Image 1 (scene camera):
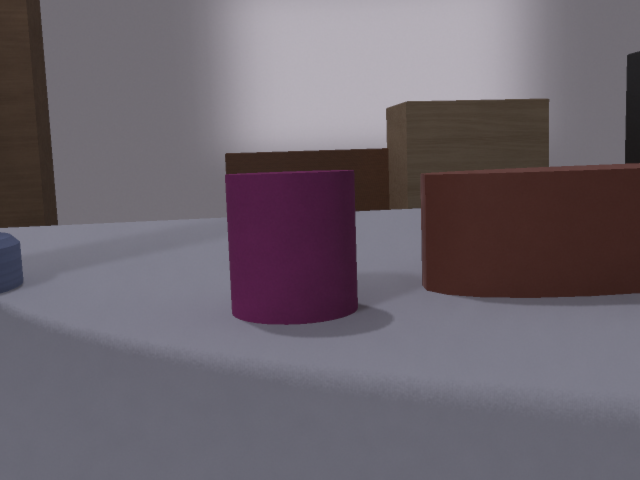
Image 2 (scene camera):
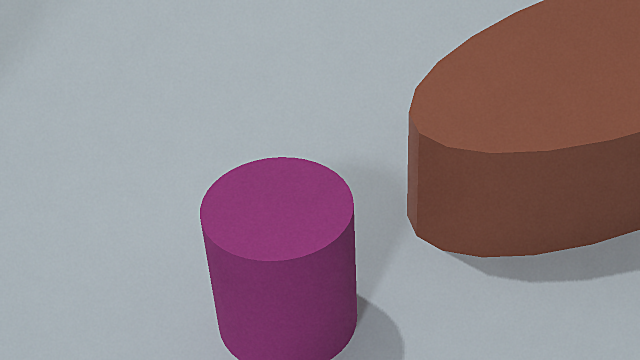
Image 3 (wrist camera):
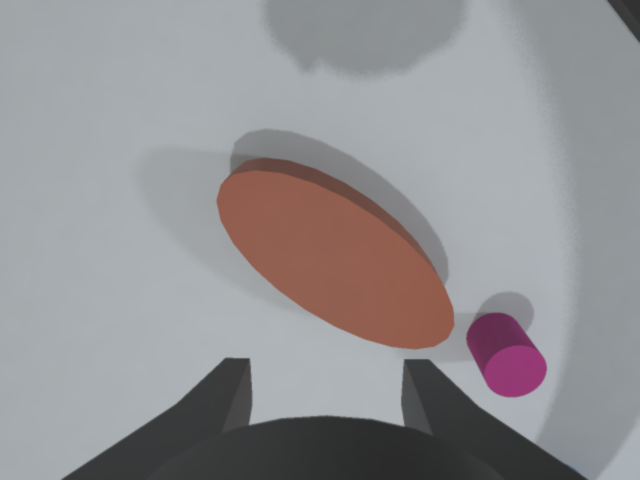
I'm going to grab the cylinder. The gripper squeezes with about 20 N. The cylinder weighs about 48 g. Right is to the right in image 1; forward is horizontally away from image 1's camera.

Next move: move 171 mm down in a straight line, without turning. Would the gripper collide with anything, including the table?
Yes.
